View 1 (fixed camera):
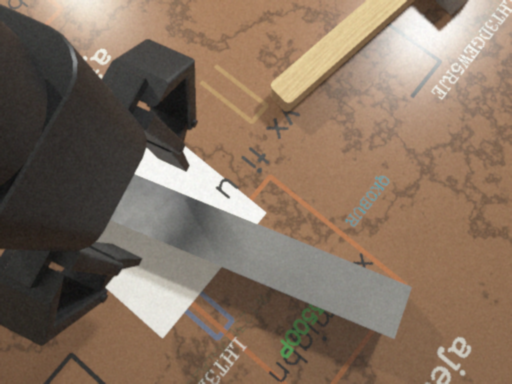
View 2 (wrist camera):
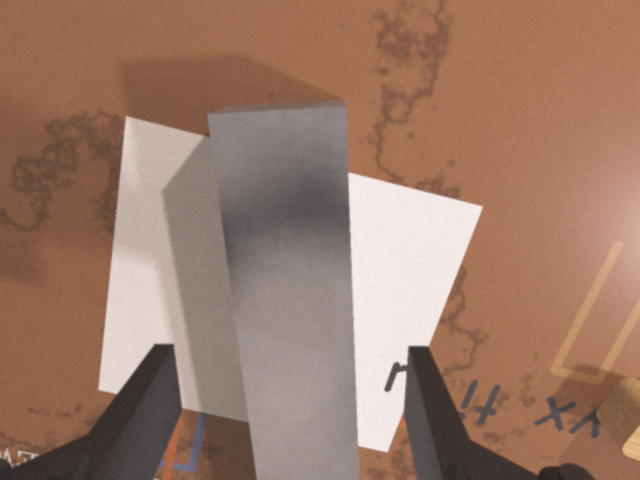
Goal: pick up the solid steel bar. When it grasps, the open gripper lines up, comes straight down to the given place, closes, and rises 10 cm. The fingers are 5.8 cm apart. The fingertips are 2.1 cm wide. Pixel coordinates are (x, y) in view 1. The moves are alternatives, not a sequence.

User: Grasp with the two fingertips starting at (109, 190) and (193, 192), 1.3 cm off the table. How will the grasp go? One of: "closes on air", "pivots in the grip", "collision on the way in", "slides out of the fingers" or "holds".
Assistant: collision on the way in

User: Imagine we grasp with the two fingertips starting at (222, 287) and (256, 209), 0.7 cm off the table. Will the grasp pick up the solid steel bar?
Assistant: Yes.

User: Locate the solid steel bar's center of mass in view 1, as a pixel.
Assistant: (232, 242)

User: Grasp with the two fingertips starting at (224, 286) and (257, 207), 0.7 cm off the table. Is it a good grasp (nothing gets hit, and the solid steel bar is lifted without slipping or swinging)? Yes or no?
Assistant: Yes

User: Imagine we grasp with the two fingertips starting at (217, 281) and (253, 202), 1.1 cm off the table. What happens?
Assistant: It's held firmly, and lifts cleanly.

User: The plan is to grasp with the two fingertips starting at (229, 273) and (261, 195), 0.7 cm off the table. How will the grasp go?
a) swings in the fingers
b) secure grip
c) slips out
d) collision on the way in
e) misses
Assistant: b
